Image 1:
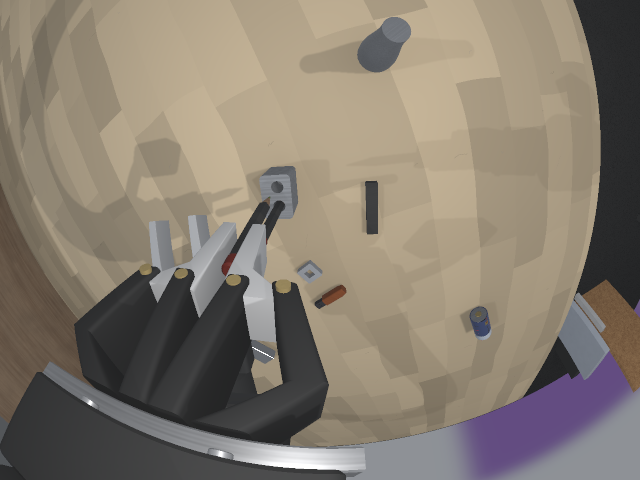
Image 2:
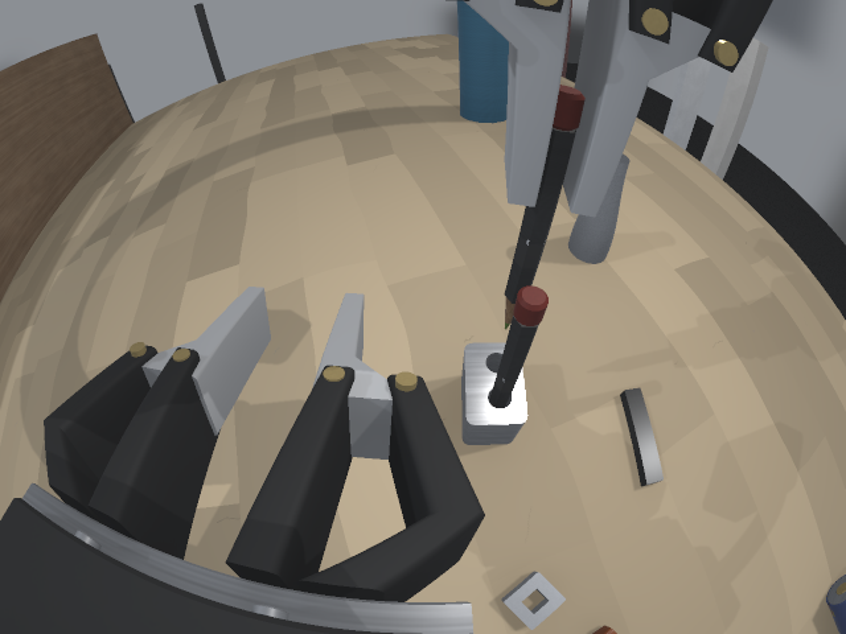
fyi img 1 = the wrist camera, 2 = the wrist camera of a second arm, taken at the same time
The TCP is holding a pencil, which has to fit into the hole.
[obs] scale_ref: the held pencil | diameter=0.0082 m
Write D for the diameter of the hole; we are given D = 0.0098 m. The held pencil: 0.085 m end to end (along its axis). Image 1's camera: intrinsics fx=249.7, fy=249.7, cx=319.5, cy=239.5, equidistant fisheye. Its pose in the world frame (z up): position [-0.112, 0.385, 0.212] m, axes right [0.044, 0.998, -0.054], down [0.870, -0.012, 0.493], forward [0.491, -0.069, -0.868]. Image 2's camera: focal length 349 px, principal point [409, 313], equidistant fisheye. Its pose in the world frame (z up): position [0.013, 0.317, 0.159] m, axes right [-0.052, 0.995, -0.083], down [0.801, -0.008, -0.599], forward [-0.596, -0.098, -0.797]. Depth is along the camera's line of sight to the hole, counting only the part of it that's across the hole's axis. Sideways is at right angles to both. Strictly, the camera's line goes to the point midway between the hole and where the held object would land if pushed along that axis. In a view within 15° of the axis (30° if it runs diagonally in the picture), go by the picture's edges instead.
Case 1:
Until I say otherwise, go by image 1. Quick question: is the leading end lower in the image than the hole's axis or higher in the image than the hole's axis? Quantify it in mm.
Higher, 0.8 mm
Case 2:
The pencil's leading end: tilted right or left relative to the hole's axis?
Left
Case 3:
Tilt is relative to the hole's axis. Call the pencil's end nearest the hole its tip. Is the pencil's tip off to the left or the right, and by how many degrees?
The left, 2.5°
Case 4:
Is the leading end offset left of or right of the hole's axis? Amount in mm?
Right, 0.1 mm
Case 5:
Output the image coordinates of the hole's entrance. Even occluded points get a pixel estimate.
[277, 187]
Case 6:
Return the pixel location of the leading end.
[269, 196]
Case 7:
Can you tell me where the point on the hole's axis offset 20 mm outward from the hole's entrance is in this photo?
[271, 195]
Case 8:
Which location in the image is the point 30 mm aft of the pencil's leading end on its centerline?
[259, 214]
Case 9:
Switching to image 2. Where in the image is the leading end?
[505, 328]
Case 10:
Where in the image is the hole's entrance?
[497, 362]
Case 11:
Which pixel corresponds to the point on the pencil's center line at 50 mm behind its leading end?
[537, 219]
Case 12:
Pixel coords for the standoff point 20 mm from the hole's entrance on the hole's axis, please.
[503, 336]
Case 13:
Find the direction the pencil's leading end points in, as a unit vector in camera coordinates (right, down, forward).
[0.04, 0.59, 0.80]
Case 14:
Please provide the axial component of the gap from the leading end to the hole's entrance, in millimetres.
24.3 mm
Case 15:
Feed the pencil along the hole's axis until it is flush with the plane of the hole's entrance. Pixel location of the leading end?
[497, 361]
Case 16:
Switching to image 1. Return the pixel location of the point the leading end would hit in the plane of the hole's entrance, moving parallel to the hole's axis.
[277, 186]
